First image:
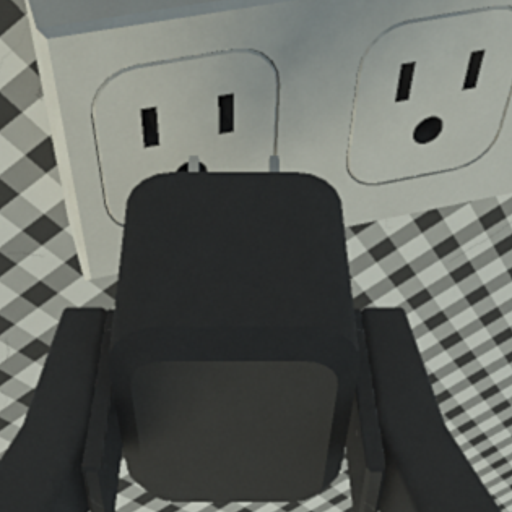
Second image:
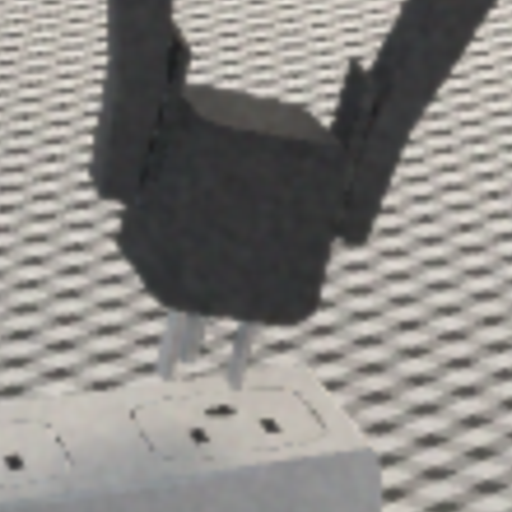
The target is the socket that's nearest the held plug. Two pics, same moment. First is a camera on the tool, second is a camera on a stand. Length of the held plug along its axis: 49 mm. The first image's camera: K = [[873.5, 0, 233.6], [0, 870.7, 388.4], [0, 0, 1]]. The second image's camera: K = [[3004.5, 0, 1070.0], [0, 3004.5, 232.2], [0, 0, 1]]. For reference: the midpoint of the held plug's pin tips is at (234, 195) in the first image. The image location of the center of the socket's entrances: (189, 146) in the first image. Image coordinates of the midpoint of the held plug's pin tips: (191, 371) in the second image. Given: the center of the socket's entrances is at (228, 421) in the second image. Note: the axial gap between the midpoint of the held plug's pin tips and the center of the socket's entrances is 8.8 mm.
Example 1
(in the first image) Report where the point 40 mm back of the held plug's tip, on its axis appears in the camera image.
(234, 385)

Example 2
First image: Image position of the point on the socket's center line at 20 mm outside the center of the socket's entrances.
(222, 225)

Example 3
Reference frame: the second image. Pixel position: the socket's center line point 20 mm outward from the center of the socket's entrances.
(221, 316)

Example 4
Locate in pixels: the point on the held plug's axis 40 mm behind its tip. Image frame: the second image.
(243, 161)

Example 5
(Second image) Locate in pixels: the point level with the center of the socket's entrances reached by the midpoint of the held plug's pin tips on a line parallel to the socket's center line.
(194, 417)

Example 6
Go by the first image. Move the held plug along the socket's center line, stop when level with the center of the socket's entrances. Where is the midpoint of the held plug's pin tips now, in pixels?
(219, 162)

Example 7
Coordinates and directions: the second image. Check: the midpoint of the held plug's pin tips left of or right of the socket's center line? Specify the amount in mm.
left, 6 mm

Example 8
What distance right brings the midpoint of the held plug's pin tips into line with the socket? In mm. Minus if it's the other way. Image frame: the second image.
+6

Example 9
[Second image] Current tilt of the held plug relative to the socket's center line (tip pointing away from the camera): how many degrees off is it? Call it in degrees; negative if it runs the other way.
-2.8

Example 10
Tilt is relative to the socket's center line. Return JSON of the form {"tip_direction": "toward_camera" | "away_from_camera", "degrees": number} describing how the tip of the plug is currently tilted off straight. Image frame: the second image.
{"tip_direction": "toward_camera", "degrees": 2.8}

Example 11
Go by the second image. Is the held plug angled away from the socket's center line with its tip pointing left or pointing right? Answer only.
left

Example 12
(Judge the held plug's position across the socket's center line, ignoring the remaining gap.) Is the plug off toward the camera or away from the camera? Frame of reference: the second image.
away from the camera

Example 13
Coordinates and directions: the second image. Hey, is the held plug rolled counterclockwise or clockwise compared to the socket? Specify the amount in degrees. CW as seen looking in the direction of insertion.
0.0°

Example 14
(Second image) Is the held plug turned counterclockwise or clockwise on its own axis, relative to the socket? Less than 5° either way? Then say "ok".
ok
